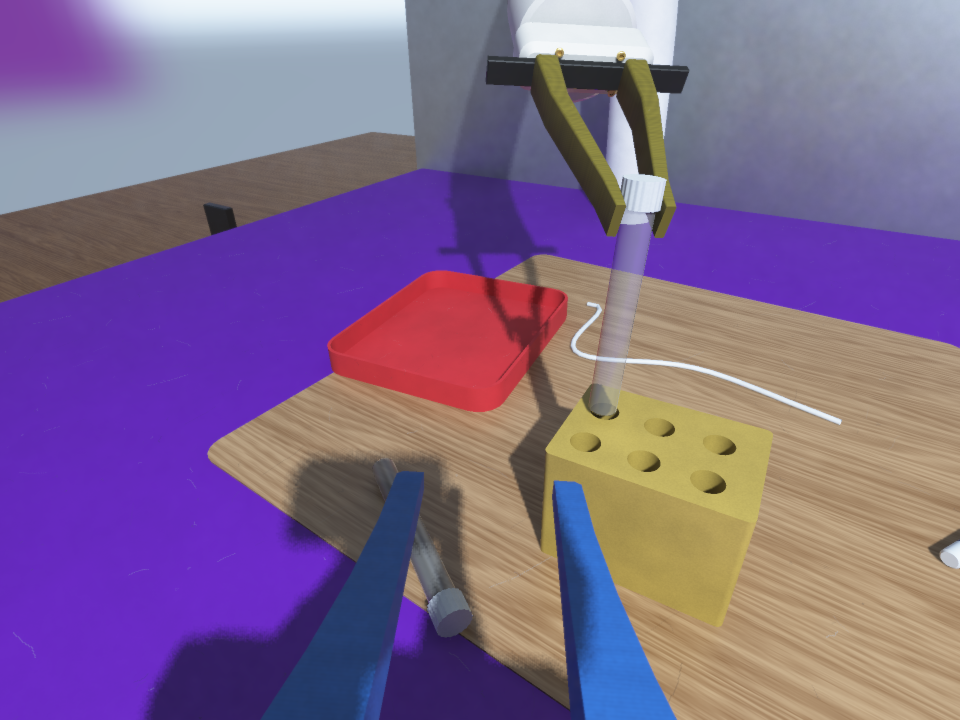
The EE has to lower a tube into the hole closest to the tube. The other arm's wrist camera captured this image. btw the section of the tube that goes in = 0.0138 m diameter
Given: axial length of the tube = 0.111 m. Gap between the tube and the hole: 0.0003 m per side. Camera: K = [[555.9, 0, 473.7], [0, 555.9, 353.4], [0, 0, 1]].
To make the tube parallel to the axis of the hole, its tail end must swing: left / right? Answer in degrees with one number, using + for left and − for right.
3
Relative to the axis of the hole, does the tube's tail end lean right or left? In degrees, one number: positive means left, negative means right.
-3
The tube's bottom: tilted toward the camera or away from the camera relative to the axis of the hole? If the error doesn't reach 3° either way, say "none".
Toward
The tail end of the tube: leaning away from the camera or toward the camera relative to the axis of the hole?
Away
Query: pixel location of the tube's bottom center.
(602, 409)
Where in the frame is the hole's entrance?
(604, 411)
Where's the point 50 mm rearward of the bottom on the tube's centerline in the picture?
(618, 317)
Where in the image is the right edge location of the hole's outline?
(619, 413)
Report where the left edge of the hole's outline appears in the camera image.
(590, 409)
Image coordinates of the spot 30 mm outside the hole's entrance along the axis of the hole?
(610, 359)
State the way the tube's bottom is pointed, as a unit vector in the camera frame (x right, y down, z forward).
[-0.05, 0.88, 0.47]
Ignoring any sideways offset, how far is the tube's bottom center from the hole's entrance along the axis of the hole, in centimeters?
0.2 cm
